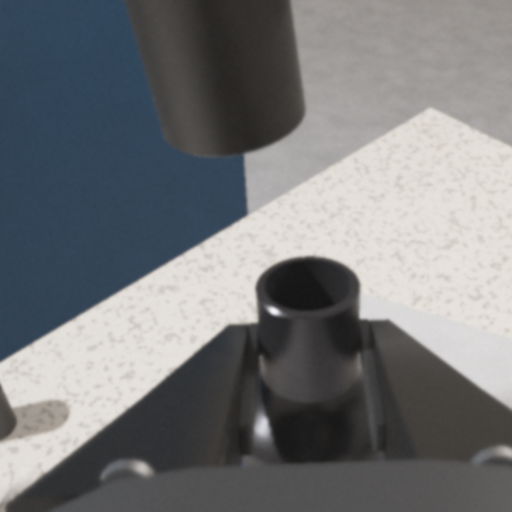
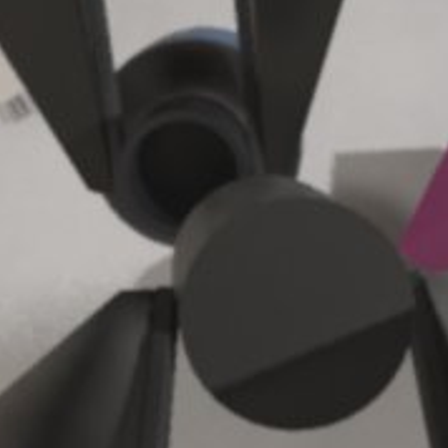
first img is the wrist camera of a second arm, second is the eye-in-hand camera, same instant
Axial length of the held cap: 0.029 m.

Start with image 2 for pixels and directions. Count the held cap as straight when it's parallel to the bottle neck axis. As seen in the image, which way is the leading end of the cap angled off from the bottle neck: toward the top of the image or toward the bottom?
bottom
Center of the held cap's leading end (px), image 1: [234, 119]
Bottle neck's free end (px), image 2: [183, 174]
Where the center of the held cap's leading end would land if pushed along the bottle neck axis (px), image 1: [247, 257]
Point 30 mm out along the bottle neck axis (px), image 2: [165, 217]
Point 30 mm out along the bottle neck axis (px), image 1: [302, 105]
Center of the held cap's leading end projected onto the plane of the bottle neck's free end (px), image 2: [267, 228]
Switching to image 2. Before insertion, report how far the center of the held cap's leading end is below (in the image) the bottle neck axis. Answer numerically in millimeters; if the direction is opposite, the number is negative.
7
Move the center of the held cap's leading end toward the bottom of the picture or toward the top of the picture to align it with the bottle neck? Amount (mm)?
Up, 7 mm
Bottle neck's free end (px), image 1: [307, 284]
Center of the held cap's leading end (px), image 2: [267, 270]
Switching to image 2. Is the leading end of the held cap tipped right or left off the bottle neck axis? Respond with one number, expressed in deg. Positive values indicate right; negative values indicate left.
-6
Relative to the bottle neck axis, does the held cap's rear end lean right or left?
Right
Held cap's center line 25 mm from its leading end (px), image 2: [292, 307]
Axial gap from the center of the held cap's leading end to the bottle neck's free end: 25 mm
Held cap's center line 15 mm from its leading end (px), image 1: [212, 18]
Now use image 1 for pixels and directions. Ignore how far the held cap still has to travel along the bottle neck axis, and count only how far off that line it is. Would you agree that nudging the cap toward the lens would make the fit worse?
No
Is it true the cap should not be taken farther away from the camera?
Yes
